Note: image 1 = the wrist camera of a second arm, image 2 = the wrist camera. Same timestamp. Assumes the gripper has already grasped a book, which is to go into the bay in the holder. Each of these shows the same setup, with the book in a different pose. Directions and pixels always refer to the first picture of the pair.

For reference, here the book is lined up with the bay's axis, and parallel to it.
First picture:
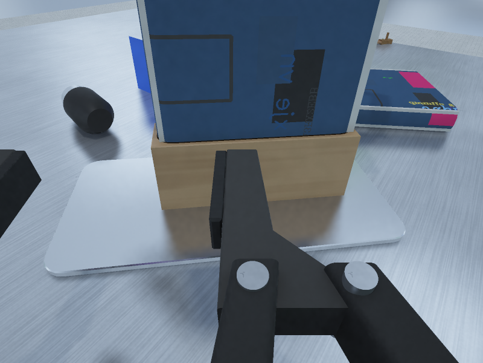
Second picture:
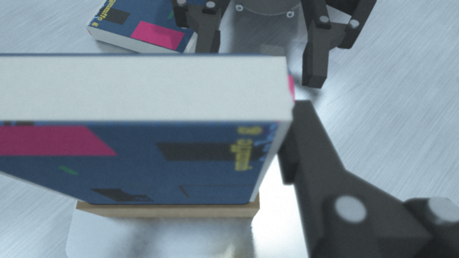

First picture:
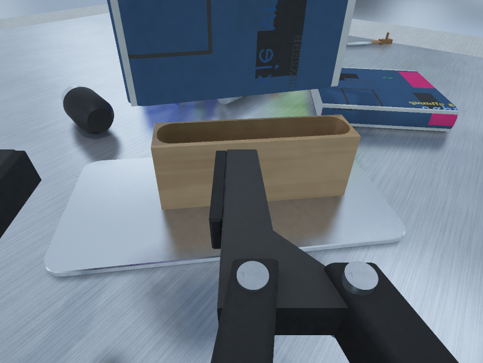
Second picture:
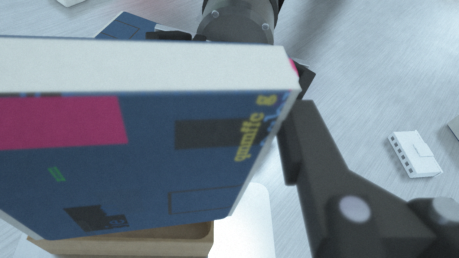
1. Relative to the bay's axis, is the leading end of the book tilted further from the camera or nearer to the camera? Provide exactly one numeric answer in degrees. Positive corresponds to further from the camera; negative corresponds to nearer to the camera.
0.0

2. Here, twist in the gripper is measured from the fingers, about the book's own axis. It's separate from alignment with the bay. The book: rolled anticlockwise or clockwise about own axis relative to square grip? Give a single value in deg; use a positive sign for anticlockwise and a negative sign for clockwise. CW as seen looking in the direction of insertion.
9.9

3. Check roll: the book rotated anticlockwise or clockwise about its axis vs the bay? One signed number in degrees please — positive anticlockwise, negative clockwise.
8.9

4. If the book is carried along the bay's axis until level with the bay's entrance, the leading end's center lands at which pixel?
(236, 128)

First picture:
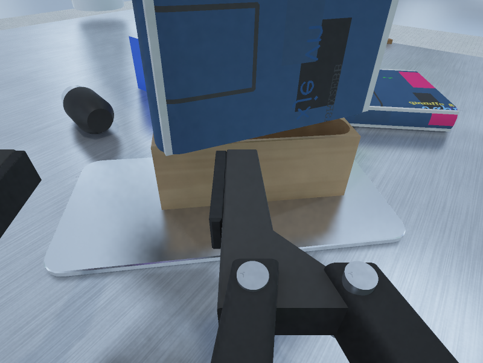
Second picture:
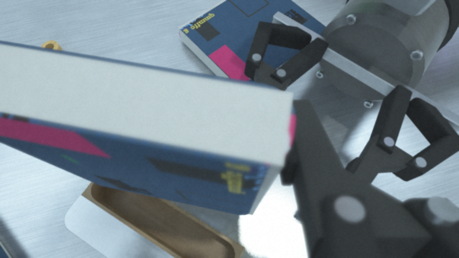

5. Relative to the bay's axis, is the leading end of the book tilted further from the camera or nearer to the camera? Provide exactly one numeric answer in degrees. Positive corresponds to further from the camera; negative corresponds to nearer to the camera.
-1.2

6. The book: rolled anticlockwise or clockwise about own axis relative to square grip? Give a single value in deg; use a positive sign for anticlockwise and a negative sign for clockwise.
-11.7

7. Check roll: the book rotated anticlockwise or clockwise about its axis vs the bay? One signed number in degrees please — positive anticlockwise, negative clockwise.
18.3

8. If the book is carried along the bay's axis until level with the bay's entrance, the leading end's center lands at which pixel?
(266, 150)

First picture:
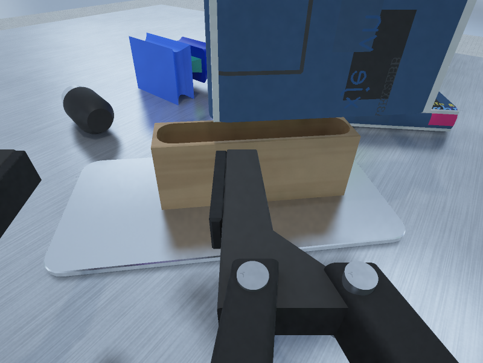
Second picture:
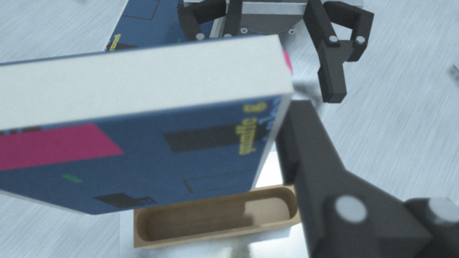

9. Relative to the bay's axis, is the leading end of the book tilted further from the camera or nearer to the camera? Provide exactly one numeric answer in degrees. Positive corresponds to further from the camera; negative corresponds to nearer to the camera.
0.0

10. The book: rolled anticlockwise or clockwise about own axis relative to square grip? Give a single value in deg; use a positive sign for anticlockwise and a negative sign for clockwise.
8.5

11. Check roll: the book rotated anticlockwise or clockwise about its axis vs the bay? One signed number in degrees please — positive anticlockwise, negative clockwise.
0.1

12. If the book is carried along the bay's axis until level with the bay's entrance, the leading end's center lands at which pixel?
(312, 142)

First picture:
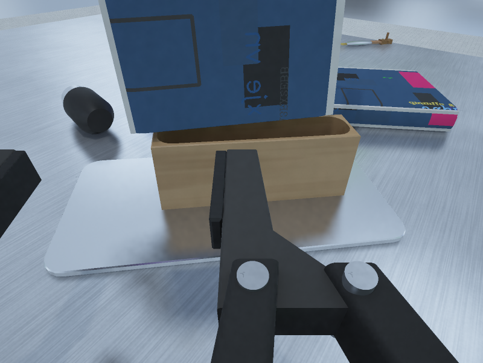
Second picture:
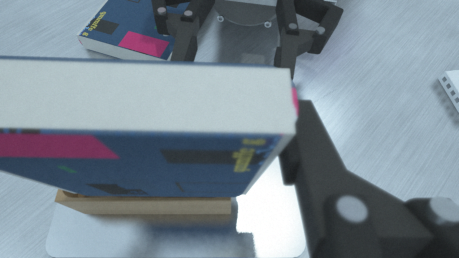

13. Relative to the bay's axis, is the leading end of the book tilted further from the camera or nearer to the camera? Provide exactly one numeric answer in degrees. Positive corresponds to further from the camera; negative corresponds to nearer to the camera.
-6.2

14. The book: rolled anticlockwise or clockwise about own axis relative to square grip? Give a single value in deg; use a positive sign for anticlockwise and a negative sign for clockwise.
-0.2

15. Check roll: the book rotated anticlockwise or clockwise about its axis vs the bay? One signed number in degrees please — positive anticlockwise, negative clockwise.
0.0

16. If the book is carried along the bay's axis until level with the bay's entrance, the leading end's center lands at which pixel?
(231, 129)

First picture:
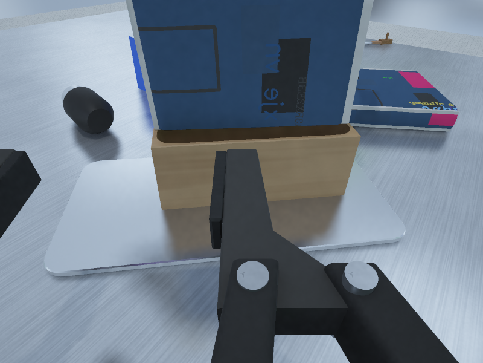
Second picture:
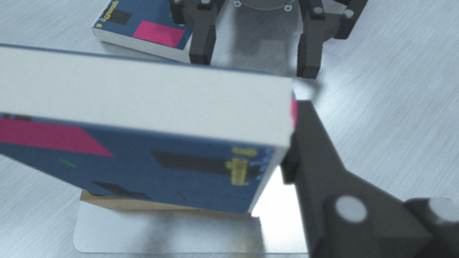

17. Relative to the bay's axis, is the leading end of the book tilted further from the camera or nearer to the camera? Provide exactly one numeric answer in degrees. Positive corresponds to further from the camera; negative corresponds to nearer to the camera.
0.6

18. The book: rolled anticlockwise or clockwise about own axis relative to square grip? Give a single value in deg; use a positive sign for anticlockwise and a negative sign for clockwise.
-7.4

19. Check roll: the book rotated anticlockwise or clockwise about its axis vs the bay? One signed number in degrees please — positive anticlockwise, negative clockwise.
-7.4

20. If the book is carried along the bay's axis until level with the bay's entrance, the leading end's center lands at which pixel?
(249, 124)
